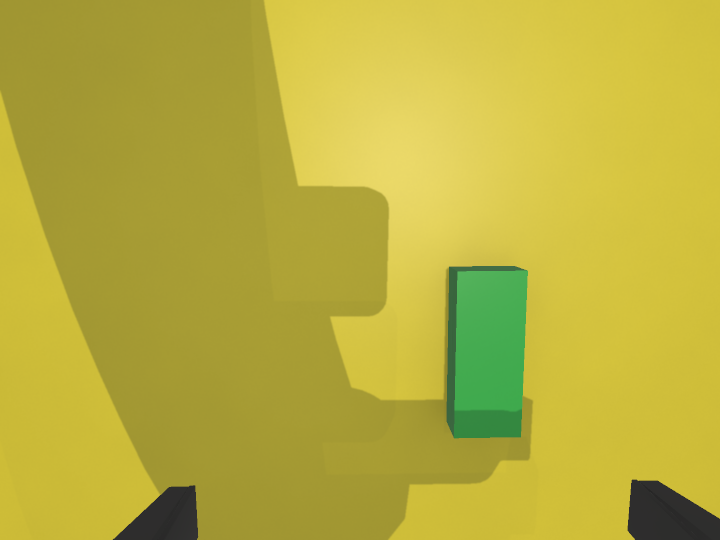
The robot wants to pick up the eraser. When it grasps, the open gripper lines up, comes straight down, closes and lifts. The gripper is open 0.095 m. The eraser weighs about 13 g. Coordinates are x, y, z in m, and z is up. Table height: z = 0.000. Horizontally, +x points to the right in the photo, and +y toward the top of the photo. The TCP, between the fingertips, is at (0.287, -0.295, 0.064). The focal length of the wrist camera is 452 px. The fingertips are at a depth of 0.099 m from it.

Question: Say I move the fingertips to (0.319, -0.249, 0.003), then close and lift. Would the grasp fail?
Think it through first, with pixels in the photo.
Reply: Open fingertips: (347, 265) and (625, 264)
Their height above the table: 0.003 m
Way in: clear.
The fingers overlap it by 0.009 m from their tips.
Width at the pads: 0.022 m
Once gripped, the pads press on it head-on.
Weight: about 13 g
Center of mass: (484, 350), 0.027 m horizontally from the middle of where it's gripped
The pads can hold that.
Answer: No

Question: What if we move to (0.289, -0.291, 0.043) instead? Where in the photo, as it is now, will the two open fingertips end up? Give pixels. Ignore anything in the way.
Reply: (234, 442) and (591, 438)

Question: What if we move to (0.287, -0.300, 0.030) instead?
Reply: (237, 449) and (558, 445)

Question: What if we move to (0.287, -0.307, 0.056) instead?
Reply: (211, 534) and (604, 528)

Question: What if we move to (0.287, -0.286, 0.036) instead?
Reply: (229, 414) and (571, 410)

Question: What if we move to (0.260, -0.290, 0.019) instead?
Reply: (160, 403) and (461, 400)

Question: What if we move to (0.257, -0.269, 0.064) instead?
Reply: (48, 396) and (500, 391)
